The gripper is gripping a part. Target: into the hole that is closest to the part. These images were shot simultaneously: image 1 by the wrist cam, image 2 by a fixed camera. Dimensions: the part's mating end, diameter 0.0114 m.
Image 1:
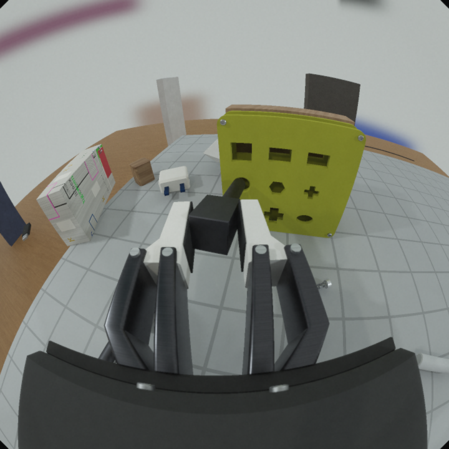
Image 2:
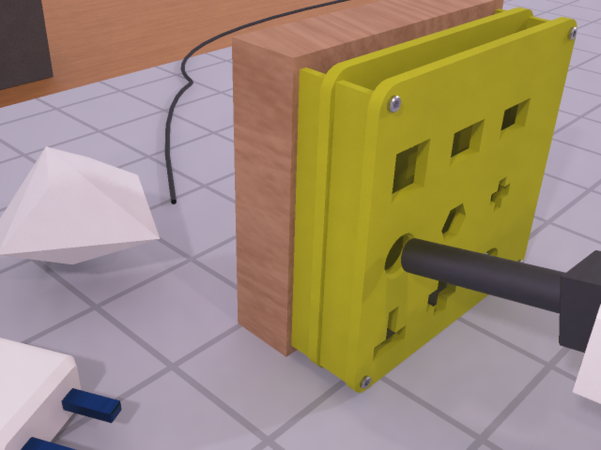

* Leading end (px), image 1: (238, 184)
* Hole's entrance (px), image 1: (241, 185)
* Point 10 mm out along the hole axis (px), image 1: (239, 191)
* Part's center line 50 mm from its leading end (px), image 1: (224, 208)
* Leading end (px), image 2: (411, 255)
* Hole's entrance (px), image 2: (400, 256)
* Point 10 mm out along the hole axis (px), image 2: (424, 268)
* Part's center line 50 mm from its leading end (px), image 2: (559, 292)
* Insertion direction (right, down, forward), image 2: [-0.72, -0.38, 0.59]
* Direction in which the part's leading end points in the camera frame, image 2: [-0.71, -0.17, 0.69]
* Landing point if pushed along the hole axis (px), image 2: (398, 248)
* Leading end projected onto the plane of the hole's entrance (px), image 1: (240, 181)
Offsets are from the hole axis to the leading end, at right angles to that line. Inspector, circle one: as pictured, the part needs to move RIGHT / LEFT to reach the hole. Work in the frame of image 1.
Right
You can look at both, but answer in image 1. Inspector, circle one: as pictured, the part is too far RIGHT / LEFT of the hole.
Left
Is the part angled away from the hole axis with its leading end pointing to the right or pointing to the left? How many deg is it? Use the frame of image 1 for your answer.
Right, 4°
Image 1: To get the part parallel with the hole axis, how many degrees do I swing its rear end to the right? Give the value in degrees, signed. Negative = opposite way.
4
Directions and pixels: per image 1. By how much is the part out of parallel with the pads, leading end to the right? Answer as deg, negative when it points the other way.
15
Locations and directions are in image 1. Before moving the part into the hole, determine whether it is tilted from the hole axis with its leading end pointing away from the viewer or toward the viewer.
Away
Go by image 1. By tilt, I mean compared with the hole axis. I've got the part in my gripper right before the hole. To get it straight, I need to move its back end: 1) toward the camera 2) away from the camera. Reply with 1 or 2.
2
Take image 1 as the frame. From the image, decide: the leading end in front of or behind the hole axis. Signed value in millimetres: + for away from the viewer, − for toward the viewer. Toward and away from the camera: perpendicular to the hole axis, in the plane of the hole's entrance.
-3
